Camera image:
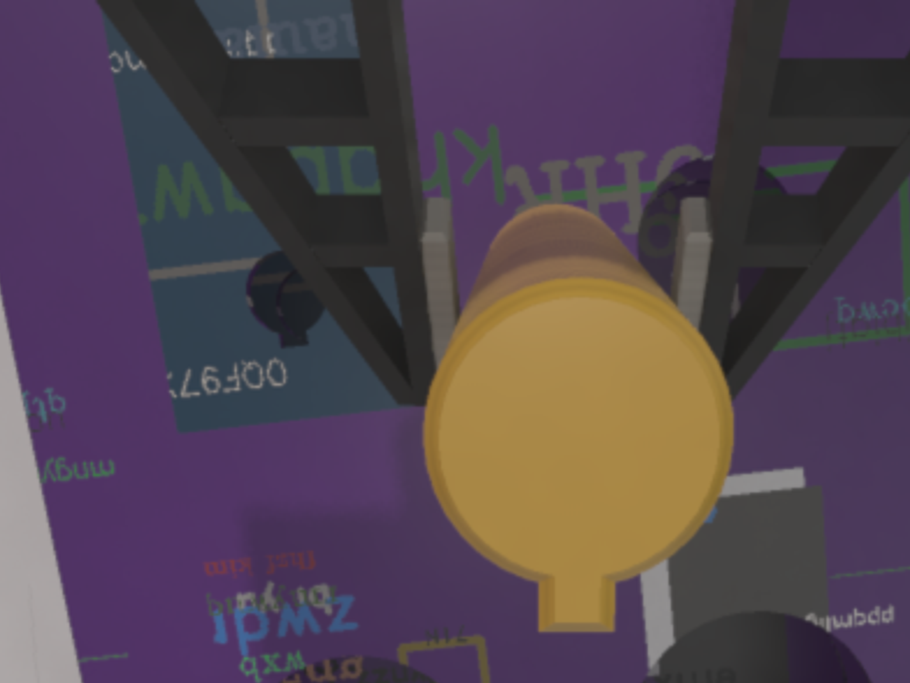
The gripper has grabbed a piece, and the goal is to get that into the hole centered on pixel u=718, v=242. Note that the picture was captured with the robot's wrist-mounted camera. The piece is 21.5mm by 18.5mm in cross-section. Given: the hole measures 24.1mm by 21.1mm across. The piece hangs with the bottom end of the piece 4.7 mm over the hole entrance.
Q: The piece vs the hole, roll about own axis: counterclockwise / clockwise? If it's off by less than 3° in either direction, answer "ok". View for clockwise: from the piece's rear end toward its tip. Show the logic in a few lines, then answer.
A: Across its tip, its midline runs from (491, 282) to (620, 282)
Matched to the hole, that would run from (491, 289) to (620, 274)
So it's rolled about 6° clockwise
Final answer: clockwise
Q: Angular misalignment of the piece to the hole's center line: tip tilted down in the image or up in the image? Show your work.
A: Tip at (555, 282)
50 mm back along its center line: (564, 342)
If it were straight, that would be at (561, 227)
The difference has a component of 113.9 px down in the image
At about 12.04 px/mm, that's 113.9 / 12.04 = 9.5 mm
Its rear end leans asin(9.5 / 50) = 11° that way, so its tip points up in the image
Final answer: up
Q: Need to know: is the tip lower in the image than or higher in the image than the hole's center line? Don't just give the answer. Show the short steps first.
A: Tip at (555, 282), hole at (718, 242)
Gap along the axis ≈ 4.7 mm
Pushed straight in, it lands at (555, 285)
Its miss has a component of 43.5 px down in the image
Scale that way ≈ 8.15 px/mm
Offset = 43.5 / 8.15 = 5.3 mm
Final answer: lower
